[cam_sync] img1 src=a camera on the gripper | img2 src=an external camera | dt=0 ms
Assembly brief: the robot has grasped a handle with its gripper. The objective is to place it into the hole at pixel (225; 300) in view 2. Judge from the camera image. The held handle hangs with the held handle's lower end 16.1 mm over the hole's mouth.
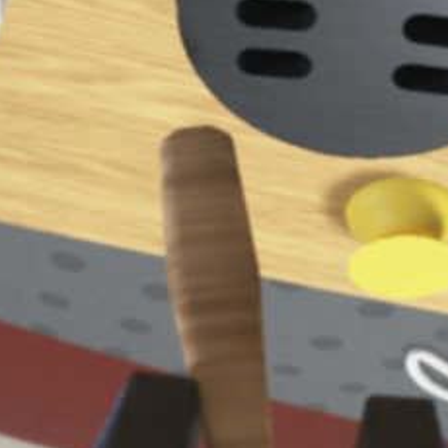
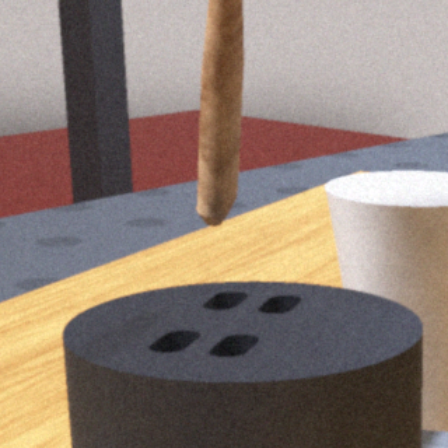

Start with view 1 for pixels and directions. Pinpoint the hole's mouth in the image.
(274, 63)
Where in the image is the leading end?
(194, 133)
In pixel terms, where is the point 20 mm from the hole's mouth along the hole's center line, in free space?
(263, 131)
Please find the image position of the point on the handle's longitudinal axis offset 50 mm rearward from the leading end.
(222, 337)
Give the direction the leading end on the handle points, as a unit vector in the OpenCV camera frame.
[-0.18, -0.73, 0.66]
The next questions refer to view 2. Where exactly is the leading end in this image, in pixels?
(216, 217)
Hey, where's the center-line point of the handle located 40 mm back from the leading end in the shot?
(223, 57)
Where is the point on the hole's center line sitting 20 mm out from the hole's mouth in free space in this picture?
(222, 214)
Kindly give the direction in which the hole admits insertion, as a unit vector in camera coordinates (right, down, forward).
[-0.03, 0.94, 0.34]
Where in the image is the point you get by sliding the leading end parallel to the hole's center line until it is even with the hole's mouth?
(219, 283)
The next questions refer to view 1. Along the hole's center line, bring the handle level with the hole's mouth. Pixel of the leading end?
(208, 81)
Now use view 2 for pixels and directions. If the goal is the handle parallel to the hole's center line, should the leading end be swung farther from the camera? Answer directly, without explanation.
no
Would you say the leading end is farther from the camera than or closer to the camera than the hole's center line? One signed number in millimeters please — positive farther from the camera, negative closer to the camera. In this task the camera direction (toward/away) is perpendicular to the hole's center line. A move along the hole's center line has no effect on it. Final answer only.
15.7
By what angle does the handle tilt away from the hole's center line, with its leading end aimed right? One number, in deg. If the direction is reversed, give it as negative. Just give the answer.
-4.0
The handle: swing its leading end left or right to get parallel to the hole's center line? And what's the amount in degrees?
right, 4.0°
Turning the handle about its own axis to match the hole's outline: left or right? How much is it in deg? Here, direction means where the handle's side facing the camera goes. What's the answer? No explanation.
0.0°
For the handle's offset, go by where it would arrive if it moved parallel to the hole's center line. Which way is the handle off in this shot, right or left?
It's off to the left.
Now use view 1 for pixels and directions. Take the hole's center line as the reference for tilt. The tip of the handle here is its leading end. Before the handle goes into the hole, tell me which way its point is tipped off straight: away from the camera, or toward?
Away
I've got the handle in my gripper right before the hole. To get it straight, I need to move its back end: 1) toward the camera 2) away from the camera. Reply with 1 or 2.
2
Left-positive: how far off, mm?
13.1 mm
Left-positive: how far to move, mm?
-13.1 mm
